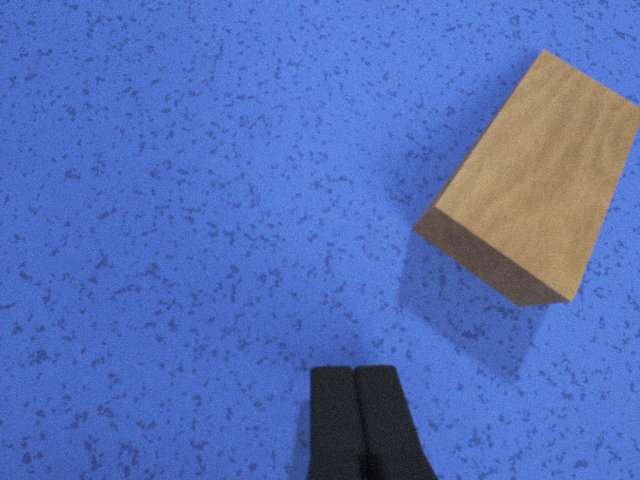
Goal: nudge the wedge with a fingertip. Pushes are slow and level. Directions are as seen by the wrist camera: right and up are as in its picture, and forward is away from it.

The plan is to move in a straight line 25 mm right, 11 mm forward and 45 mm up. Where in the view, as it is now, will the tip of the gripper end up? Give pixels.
(440, 200)

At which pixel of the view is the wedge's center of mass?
(527, 183)

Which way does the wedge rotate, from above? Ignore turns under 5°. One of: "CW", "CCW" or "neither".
CW

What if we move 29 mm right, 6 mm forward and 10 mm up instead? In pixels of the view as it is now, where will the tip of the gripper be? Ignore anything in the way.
(464, 332)

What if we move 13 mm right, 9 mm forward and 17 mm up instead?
(397, 304)

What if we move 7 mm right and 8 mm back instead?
(387, 396)
